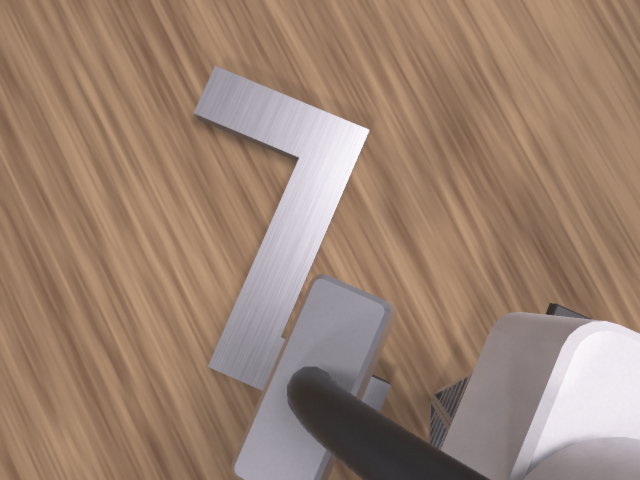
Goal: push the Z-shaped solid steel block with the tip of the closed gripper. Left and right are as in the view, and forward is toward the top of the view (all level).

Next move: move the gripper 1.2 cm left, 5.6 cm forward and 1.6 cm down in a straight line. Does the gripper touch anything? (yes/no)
yes
